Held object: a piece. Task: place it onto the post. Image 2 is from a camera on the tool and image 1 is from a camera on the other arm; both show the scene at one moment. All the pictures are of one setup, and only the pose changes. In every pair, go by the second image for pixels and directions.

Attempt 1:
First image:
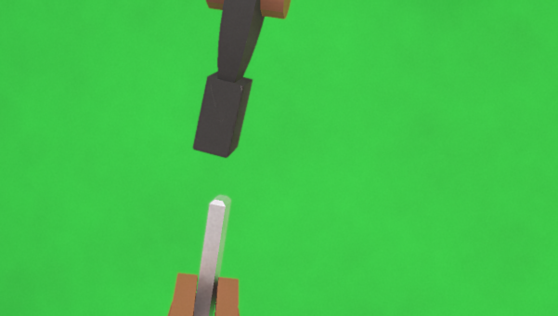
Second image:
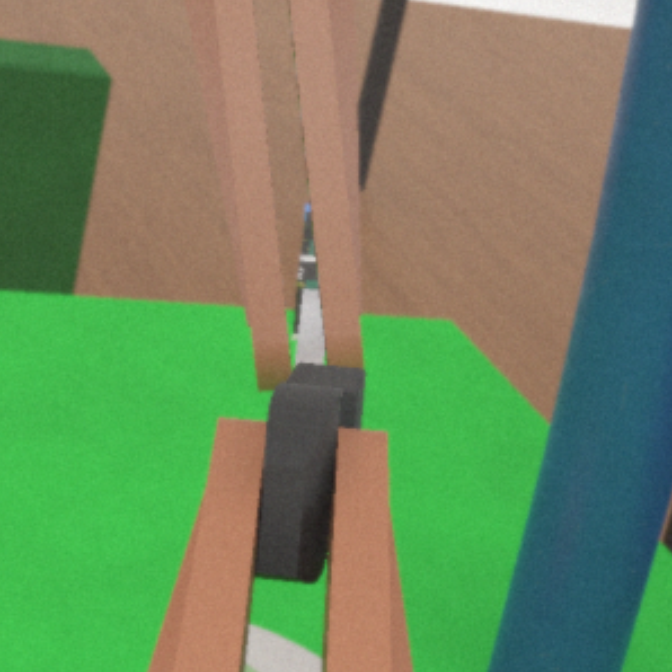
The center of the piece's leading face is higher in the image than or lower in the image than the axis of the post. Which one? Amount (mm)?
higher, 2 mm

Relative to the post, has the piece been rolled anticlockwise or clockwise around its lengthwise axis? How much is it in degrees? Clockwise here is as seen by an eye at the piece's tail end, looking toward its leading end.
0°

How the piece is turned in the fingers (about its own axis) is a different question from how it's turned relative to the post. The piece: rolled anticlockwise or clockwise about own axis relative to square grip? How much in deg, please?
0°

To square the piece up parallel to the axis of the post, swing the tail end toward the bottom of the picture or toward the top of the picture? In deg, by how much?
down, 4°

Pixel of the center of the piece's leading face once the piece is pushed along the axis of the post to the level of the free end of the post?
[327, 392]

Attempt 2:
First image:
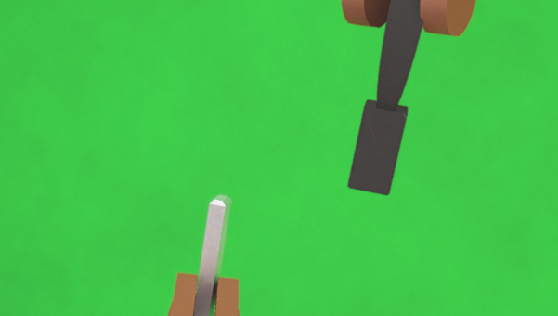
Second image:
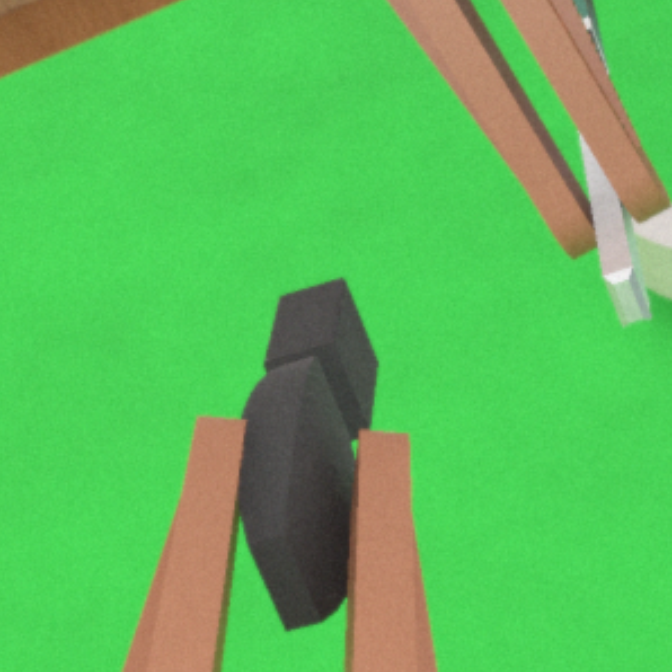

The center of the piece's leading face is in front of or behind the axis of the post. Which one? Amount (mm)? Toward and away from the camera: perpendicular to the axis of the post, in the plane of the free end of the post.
in front, 3 mm

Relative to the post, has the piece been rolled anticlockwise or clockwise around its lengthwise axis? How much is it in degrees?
clockwise, 2°

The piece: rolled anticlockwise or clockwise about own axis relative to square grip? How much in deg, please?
anticlockwise, 25°

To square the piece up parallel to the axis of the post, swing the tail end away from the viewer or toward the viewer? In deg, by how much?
away, 2°

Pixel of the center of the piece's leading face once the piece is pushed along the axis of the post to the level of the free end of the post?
[334, 282]

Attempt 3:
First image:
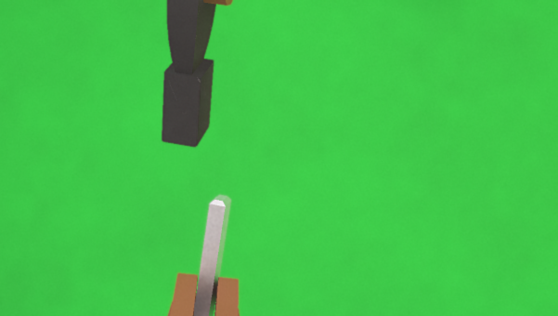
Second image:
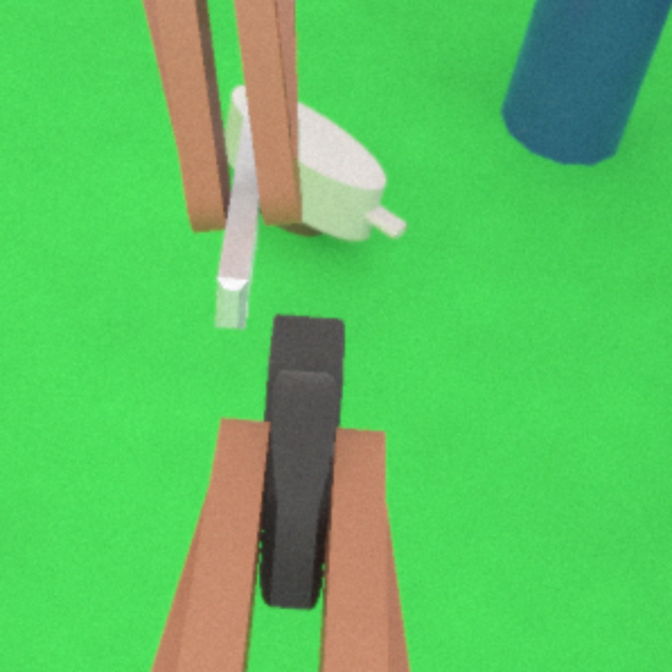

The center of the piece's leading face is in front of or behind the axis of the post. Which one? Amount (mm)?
in front, 3 mm

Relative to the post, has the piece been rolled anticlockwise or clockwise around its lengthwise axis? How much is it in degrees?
0°

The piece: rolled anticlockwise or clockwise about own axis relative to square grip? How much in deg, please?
0°

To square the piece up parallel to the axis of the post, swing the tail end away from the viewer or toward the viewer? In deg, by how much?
away, 16°

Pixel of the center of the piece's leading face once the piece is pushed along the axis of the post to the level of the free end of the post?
[310, 297]

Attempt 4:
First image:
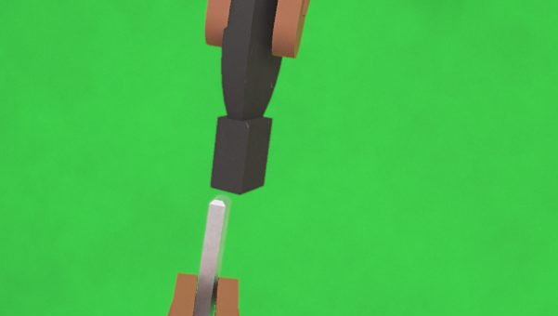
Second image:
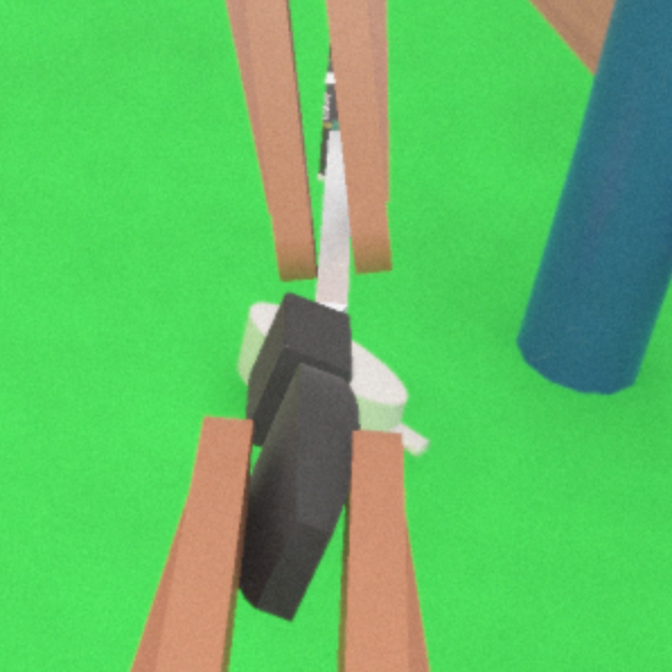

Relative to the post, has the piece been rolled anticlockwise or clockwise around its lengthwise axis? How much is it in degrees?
clockwise, 18°

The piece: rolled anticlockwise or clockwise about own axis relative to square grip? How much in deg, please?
clockwise, 18°

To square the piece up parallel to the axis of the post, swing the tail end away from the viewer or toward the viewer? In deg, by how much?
away, 2°

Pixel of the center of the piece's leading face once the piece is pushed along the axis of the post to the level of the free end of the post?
[300, 334]

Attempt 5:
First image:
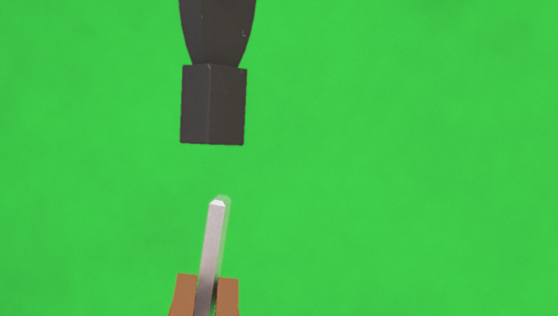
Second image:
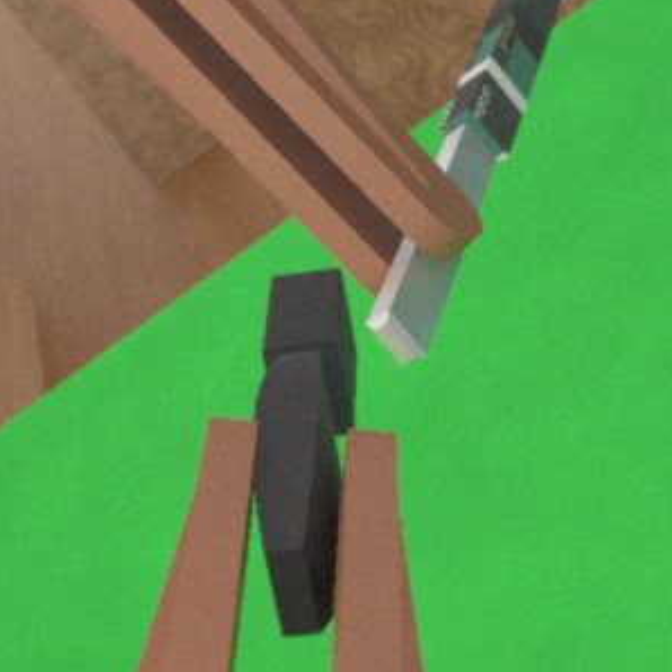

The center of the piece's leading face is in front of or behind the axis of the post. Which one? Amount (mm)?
in front, 7 mm

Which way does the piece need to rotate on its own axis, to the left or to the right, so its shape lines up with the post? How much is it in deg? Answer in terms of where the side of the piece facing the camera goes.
left, 31°

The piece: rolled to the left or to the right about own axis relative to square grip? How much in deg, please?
left, 14°

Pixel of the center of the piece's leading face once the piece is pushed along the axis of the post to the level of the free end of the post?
[341, 261]

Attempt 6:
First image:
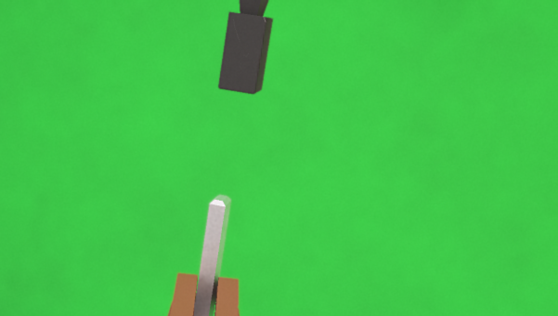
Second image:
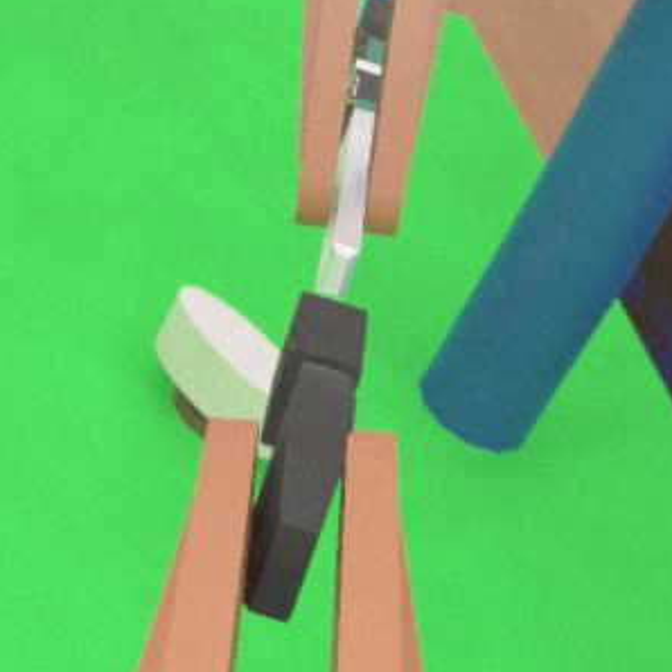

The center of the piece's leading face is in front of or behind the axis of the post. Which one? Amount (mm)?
in front, 1 mm

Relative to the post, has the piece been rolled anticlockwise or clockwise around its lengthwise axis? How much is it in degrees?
anticlockwise, 1°

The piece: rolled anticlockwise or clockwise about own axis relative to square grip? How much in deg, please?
clockwise, 13°

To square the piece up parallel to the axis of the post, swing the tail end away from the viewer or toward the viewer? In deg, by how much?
toward, 1°

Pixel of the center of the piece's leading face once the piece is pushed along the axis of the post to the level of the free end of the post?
[333, 265]
